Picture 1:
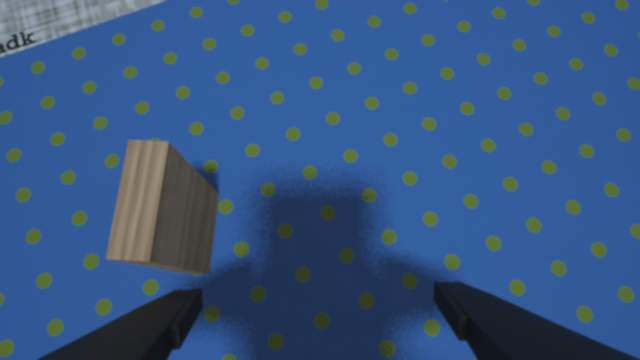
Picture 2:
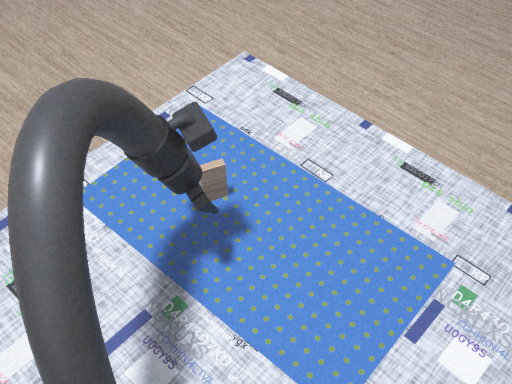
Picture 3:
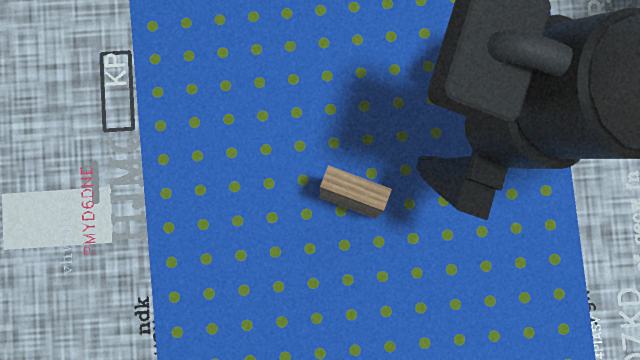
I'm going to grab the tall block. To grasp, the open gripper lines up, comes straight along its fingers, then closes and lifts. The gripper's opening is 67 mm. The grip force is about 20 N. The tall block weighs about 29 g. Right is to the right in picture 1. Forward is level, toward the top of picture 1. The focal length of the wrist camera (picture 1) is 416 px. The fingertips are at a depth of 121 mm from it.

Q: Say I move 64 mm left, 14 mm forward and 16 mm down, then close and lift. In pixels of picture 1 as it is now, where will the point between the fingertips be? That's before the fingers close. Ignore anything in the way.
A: (128, 250)

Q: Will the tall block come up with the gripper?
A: Yes

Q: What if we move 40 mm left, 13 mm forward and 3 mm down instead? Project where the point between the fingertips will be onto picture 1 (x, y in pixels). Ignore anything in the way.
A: (186, 249)

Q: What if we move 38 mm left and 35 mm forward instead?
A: (198, 179)
